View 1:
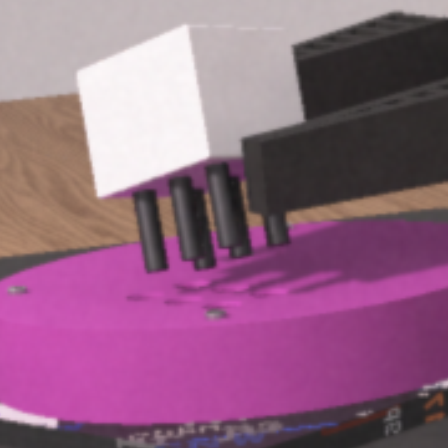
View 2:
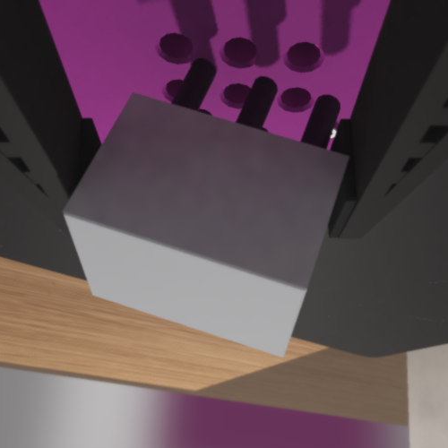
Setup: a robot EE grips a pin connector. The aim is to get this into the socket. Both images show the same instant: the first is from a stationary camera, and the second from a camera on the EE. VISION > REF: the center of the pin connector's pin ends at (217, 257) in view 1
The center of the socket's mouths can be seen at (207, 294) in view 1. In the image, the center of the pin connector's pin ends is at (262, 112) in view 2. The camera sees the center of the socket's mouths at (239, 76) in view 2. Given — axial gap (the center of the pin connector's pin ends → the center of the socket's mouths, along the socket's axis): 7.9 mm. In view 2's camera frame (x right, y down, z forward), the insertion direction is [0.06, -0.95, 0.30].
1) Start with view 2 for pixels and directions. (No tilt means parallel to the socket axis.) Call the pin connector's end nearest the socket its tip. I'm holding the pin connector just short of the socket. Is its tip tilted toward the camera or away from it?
Away from the camera.
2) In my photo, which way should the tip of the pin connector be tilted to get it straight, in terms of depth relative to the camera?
Toward the camera
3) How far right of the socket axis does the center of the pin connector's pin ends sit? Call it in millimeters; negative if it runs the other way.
5.0
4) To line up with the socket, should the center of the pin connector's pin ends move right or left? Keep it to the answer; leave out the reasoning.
left
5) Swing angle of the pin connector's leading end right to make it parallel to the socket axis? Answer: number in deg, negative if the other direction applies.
-15
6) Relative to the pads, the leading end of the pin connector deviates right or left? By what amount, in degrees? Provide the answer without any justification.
right, 20 degrees
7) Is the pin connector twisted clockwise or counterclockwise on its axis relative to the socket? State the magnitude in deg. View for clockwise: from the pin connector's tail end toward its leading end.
0 degrees
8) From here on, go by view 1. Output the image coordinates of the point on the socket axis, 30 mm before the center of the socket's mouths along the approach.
(188, 148)
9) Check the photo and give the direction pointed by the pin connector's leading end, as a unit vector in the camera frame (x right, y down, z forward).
[0.18, 0.98, -0.04]
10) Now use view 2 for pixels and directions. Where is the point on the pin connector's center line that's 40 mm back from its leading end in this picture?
(190, 279)
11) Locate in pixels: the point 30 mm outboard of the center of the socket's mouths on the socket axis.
(229, 211)
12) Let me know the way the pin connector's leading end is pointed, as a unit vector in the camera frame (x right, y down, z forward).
[0.31, -0.85, 0.43]
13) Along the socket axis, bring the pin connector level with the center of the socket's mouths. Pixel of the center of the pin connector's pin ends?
(264, 78)
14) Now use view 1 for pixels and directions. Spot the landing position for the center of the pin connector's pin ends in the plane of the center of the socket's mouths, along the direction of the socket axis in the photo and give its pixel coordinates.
(222, 296)
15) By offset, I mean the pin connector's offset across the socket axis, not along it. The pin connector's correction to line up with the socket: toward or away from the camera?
Away
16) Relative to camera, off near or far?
Near
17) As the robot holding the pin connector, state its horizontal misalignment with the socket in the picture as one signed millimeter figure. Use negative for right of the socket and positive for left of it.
-3.0 mm
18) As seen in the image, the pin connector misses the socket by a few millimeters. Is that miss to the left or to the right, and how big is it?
To the right, 3.0 mm
